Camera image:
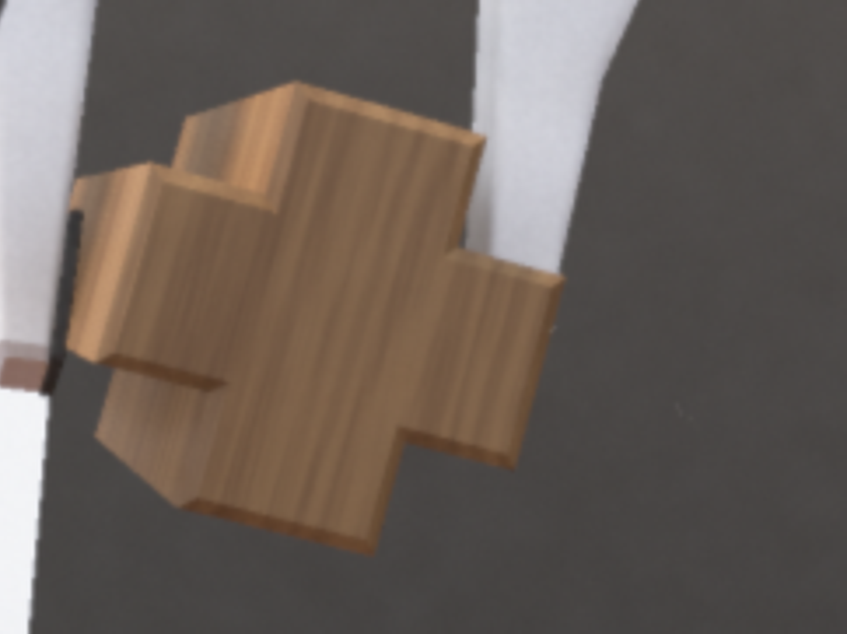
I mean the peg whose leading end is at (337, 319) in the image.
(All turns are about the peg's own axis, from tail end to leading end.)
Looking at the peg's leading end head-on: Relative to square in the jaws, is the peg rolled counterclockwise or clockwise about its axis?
clockwise
